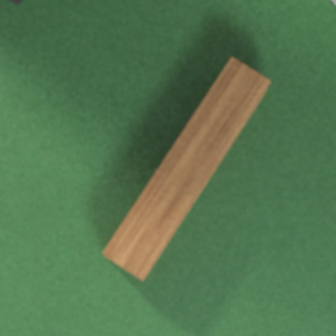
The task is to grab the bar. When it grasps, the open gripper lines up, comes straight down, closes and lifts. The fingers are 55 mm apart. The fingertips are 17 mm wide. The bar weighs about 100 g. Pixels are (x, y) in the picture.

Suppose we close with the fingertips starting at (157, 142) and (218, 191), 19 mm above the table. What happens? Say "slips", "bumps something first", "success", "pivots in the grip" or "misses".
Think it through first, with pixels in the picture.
Way in: clear.
The fingers overlap it by 13 mm from their tips.
Width at the pads: 33 mm
Once gripped, the pads press on it about 5° from head-on.
Weight: about 100 g
Center of mass: (187, 169), 1 mm horizontally from the middle of where it's gripped
The pads can hold that.
Answer: success
